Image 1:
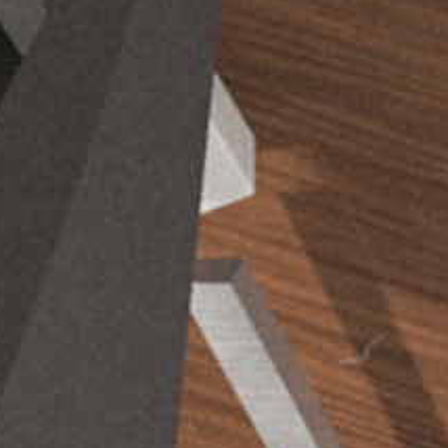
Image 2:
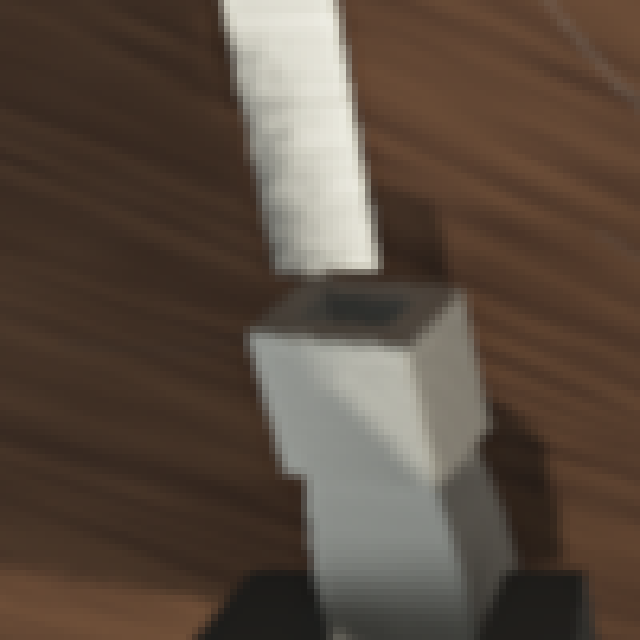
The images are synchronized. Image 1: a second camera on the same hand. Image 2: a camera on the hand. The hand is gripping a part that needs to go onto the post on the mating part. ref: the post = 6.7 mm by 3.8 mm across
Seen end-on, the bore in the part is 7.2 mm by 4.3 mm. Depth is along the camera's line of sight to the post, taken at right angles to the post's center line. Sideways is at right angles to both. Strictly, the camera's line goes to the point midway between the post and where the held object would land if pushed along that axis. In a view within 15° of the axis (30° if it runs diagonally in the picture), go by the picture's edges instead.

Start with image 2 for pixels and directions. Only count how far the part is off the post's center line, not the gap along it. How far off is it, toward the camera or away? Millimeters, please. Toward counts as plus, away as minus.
-5 mm

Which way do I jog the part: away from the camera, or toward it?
toward

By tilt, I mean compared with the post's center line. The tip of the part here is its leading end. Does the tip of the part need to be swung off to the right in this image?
Yes.

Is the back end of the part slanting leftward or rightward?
It slants rightward.

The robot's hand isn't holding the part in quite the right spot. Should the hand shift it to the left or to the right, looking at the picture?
It should shift it to the left.

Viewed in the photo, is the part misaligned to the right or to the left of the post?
Right

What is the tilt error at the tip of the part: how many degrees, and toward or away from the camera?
2° away from the camera

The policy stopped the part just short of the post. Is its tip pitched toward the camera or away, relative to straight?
Its tip is pitched away from the camera.
